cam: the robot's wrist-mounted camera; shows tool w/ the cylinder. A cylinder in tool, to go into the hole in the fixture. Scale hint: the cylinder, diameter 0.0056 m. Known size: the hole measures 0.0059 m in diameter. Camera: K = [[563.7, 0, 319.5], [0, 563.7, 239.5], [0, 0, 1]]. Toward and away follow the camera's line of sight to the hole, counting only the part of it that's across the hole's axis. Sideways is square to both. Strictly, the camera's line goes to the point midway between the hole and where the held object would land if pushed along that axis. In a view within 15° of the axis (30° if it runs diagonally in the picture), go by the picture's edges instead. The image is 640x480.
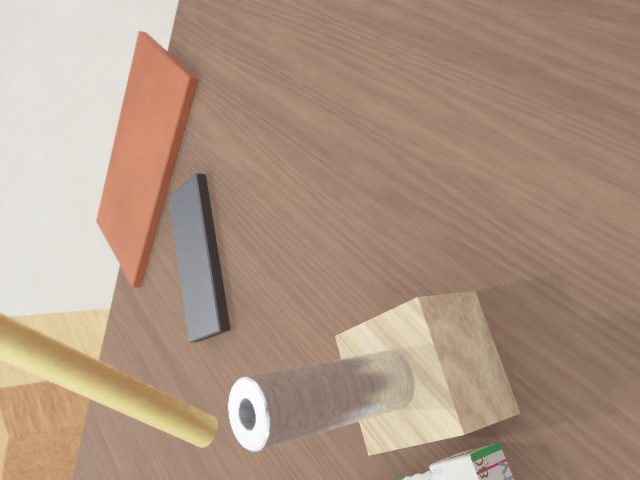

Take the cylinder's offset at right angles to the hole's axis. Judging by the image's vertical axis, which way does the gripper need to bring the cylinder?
Up
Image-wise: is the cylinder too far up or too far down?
Too far down
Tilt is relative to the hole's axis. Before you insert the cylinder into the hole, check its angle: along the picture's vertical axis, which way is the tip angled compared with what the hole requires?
Down
